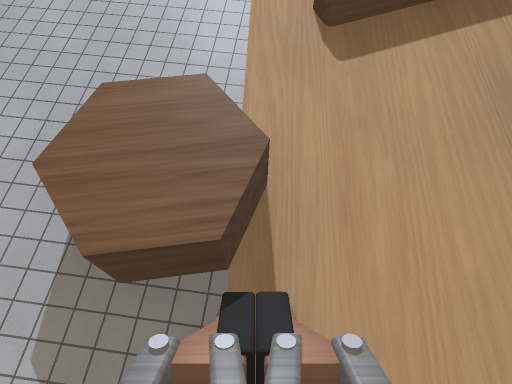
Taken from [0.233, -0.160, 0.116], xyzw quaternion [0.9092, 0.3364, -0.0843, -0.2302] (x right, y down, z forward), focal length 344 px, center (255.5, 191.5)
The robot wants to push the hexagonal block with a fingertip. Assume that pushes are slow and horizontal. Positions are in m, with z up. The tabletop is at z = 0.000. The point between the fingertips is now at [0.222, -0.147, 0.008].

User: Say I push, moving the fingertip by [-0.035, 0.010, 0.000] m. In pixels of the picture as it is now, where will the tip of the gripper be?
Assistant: [196, 223]

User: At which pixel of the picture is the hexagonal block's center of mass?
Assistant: [164, 175]

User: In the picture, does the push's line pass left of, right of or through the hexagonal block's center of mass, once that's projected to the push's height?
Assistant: Through it

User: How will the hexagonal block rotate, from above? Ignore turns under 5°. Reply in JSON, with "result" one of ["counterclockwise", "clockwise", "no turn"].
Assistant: {"result": "no turn"}

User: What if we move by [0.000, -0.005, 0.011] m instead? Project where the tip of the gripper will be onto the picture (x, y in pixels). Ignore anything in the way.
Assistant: [243, 323]
